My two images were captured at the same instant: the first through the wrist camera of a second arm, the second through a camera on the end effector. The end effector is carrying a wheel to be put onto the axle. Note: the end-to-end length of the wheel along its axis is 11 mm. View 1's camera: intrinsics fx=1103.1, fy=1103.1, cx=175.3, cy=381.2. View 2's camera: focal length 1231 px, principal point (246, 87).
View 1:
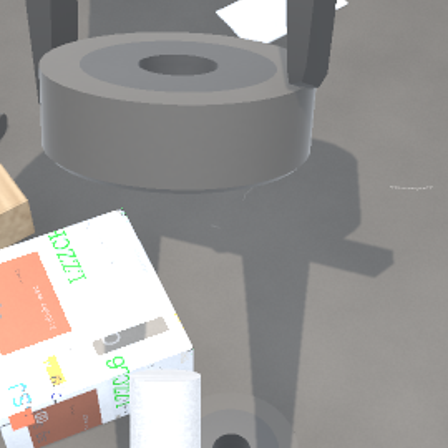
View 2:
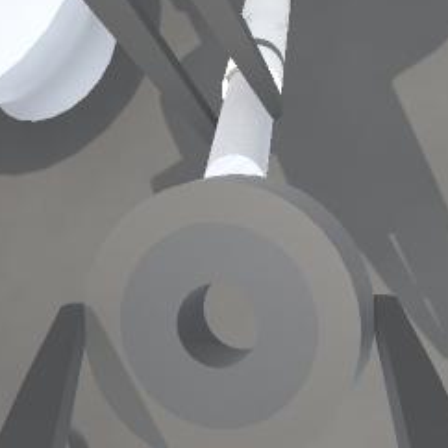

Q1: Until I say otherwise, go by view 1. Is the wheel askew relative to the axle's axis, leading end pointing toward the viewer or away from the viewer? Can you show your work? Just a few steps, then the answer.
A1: If it were straight, the wheel would be seen about 91° from end-on
It's seen about 72° from end-on
Its back end leans 91 - 72 = 19° toward the viewer, so its leading end points away from the viewer
Final answer: away
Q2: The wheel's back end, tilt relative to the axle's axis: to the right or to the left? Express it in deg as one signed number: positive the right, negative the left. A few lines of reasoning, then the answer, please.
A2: Leading end at (175, 148)
10 mm back along its center line: (178, 72)
If it were straight, that would be at (175, 69)
The difference has a component of 2.0 px to the right
At about 7.72 px/mm, that's 2.0 / 7.72 = 0.3 mm
Its back end leans asin(0.3 / 10) = 2° that way, so its leading end points to the left
Final answer: 2
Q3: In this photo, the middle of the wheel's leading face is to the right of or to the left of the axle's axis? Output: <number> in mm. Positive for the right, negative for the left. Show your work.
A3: Leading end at (175, 148), axle at (165, 375)
Gap along the axis ≈ 29.4 mm
Pushed straight on, it lands at (175, 366)
Its miss has a component of 10.6 px to the right
Scale that way ≈ 7.42 px/mm
Offset = 10.6 / 7.42 = 1.4 mm
Final answer: 1.4
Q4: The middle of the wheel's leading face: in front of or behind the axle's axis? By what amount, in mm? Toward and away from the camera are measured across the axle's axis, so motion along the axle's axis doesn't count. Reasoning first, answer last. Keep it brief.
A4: View 1: leading end at (175, 148), axle at (165, 375)
View 2: leading end at (241, 309), axle at (234, 183)
Let g be the gap along the axis, d the offset away from view 1's camera, and s the offset to the right in view 1
s ≈ 1.4 mm
In view 1 it looks 30.2 mm out along the axis: 0.98 g + 0.18 d = 30.2
In view 2 it looks 3.9 mm across the axis (right is positive): 0.71 d - 0.7 s = 3.9
Solving: g = 29.6 mm, d = 6.9 mm
Final answer: behind, 6.9 mm
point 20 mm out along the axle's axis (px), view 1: (165, 222)
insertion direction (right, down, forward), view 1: [0.00, 0.98, 0.19]
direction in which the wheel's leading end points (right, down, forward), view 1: [-0.03, 0.86, 0.51]
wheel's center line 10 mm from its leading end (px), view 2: (219, 324)
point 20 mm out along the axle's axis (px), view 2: (224, 234)
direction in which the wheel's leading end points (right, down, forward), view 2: [0.27, -0.01, 0.96]
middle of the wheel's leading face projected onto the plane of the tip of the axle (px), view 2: (252, 223)
